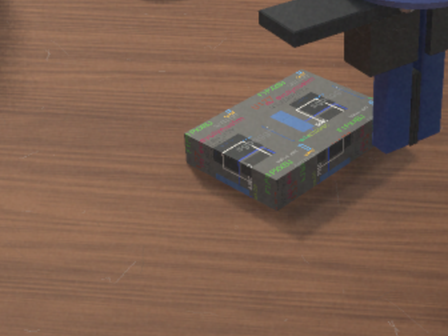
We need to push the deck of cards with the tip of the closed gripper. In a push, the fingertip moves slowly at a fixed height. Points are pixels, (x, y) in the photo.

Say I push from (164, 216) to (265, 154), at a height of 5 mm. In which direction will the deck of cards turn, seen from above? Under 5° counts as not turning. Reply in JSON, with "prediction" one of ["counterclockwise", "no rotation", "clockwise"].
{"prediction": "no rotation"}
